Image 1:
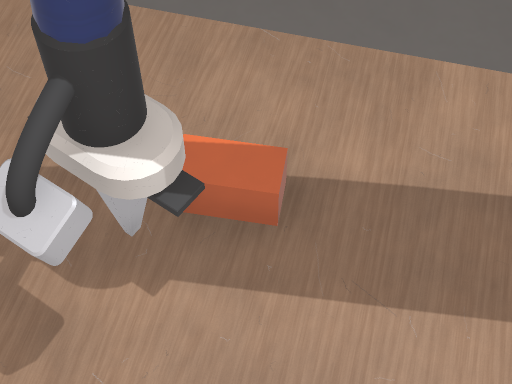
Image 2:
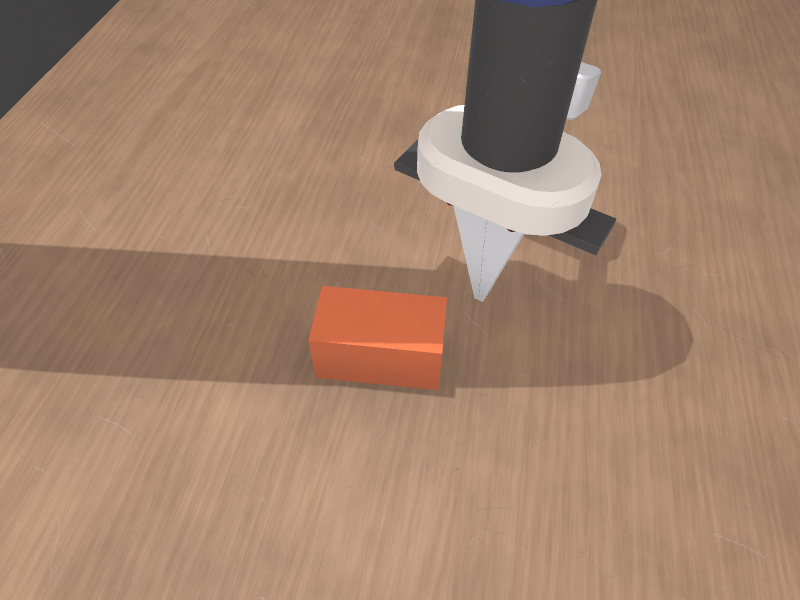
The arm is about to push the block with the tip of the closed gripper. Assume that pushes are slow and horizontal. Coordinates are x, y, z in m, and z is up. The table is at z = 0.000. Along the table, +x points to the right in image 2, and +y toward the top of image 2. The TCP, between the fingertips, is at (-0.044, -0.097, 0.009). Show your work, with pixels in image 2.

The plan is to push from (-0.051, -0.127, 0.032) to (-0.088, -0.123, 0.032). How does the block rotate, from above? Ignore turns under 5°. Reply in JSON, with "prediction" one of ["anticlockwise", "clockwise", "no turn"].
Center of mass: (380, 338)
Path: (479, 312) to (413, 306)
Looking along the push, its line passes 0.015 m right of the center of mass.
Pushing on the right turns it counterclockwise.
Answer: {"prediction": "anticlockwise"}
